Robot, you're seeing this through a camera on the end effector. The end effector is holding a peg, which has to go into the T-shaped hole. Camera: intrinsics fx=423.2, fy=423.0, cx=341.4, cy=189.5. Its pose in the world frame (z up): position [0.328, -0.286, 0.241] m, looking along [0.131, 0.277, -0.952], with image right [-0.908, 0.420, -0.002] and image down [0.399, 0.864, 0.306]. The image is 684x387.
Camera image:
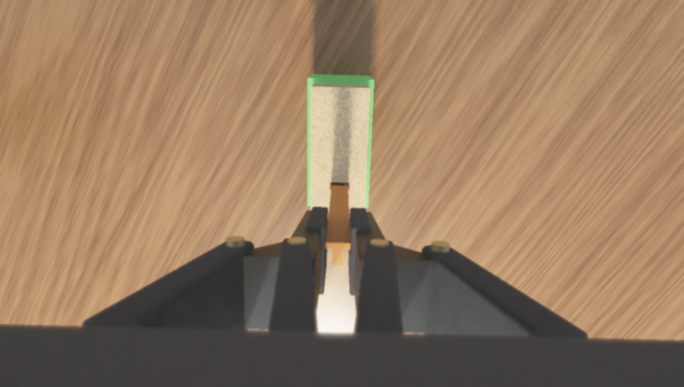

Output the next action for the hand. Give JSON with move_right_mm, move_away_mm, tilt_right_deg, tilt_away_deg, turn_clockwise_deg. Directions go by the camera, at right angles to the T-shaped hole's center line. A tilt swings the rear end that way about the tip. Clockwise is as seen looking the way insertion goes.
{"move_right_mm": 0.0, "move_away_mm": -0.4, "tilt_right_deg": 0, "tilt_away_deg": 0, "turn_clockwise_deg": 0}

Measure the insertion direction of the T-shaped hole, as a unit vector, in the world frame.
[0.00, 0.00, -1.00]

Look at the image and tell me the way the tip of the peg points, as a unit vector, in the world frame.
[0.00, 0.00, -1.00]

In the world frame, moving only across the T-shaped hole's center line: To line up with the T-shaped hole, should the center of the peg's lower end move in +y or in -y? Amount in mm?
0 mm

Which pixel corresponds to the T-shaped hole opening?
[339, 191]

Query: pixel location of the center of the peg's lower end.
[339, 193]

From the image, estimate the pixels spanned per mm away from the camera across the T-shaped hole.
2.1

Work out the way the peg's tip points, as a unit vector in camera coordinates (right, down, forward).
[0.00, -0.31, 0.95]

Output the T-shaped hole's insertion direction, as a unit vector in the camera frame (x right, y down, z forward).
[0.00, -0.31, 0.95]

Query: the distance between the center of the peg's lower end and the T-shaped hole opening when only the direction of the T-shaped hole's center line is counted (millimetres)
2 mm

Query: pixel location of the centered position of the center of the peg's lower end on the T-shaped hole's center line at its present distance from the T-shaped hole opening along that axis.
[339, 192]

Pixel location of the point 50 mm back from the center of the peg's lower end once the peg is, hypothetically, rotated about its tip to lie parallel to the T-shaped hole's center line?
[338, 240]

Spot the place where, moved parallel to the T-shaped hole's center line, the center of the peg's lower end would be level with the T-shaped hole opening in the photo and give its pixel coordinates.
[339, 192]
